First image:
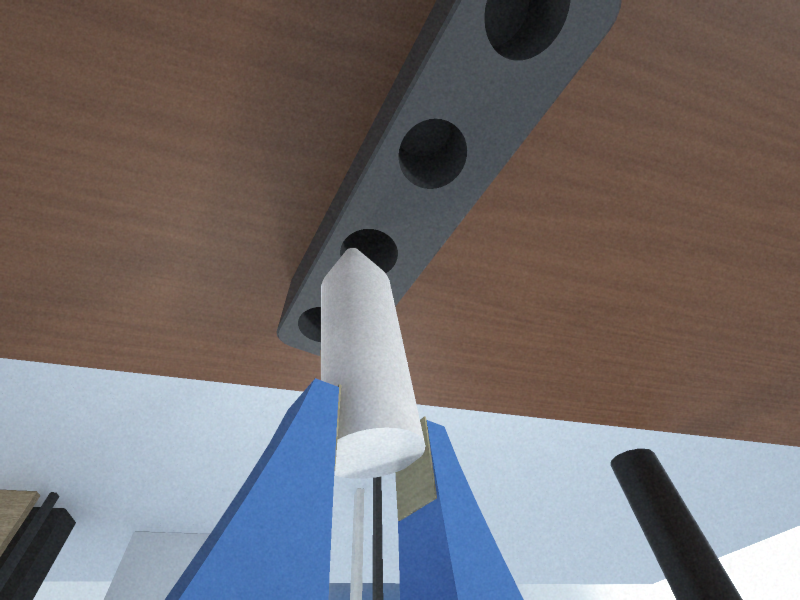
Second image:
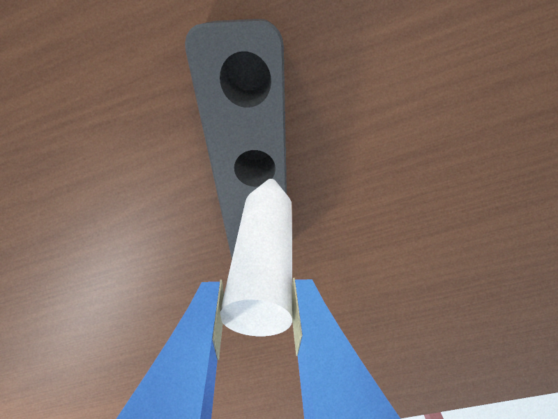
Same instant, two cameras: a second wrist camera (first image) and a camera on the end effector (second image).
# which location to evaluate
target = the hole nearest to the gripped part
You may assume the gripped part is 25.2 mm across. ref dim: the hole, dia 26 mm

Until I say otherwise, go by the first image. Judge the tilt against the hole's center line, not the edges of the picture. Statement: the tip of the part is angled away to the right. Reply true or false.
false
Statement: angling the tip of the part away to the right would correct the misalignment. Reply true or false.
true
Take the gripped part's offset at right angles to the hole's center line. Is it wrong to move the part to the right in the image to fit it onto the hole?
No
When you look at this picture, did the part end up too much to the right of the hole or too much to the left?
left
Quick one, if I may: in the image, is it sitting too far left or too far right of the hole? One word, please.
left
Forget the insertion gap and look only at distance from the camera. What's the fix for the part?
Move it away from the camera.
